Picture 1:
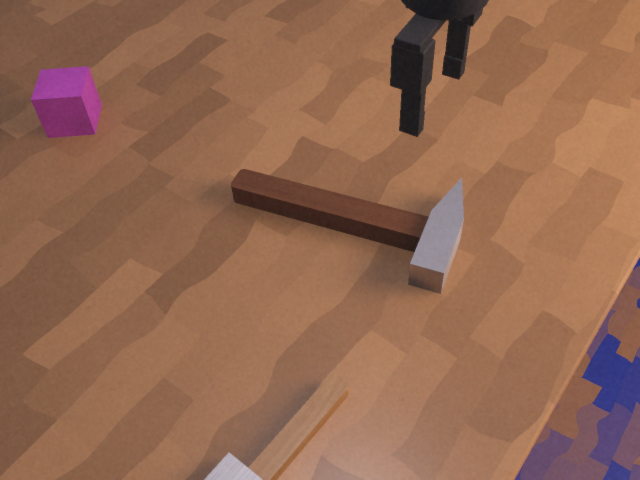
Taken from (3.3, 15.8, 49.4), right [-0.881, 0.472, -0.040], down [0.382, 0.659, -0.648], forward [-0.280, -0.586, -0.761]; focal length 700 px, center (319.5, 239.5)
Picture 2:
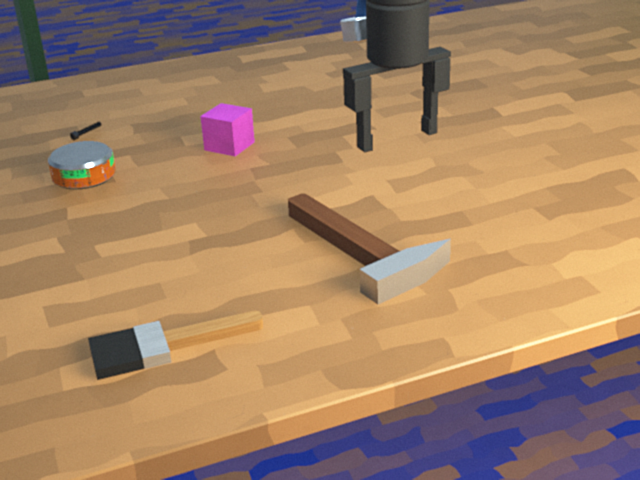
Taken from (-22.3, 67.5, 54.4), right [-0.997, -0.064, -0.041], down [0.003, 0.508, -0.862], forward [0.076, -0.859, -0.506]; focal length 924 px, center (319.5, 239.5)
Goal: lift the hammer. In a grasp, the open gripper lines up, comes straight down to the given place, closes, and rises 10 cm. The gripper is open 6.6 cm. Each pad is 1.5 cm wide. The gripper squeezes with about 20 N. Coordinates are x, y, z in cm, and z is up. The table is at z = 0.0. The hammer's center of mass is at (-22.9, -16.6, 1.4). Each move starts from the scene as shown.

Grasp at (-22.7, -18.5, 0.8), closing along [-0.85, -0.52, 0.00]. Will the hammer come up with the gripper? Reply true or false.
true

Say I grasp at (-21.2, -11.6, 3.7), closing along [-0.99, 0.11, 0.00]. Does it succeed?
No.

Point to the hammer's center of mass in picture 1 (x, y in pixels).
(428, 237)
